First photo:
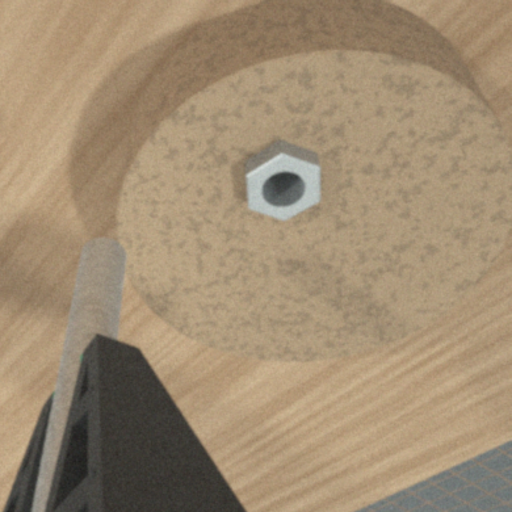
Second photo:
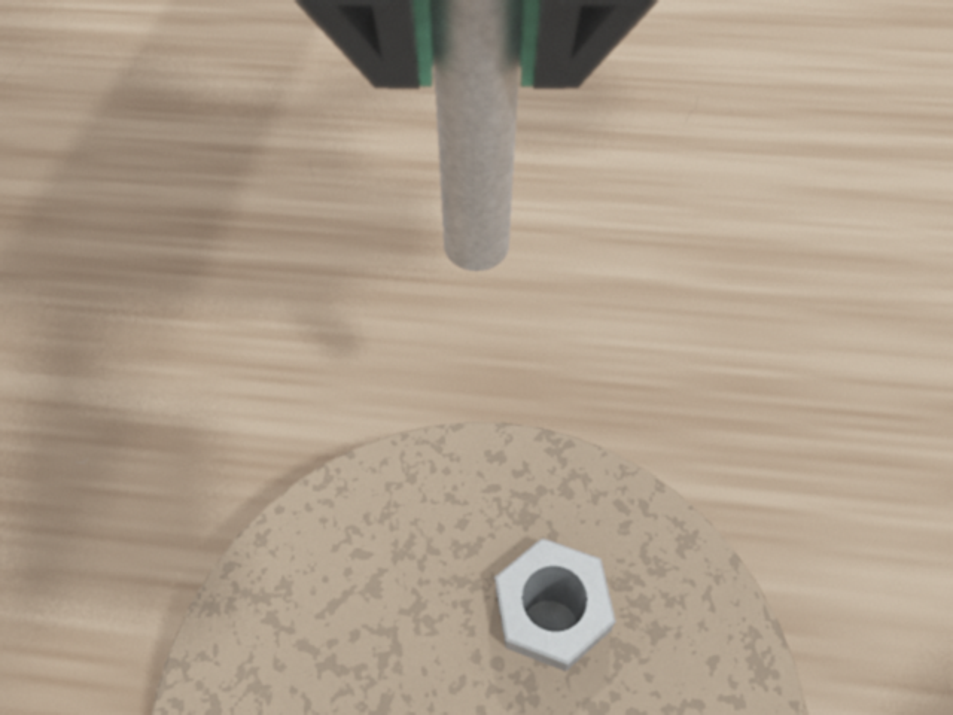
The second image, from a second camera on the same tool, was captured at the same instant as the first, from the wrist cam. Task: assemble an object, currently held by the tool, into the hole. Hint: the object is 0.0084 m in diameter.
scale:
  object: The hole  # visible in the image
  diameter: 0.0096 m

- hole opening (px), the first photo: [283, 189]
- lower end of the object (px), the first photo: [103, 255]
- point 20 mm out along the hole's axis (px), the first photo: [290, 245]
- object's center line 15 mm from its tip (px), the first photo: [95, 310]
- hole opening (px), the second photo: [554, 598]
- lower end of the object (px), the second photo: [476, 244]
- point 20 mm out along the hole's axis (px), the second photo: [560, 559]
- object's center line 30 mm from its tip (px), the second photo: [476, 59]
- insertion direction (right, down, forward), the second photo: [0.04, 0.48, 0.87]
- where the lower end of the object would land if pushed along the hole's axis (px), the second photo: [485, 377]
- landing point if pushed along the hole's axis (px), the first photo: [121, 150]
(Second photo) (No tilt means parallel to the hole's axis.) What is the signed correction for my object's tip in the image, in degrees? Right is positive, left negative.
2°
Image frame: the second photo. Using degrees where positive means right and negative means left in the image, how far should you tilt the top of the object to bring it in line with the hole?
-2°
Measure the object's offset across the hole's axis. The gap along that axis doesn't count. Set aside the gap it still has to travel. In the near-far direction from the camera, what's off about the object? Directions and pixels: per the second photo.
It's too far from the camera.
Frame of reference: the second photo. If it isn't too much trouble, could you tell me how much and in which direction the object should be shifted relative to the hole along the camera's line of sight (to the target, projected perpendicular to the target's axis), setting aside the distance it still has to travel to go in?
35.9 mm toward the camera
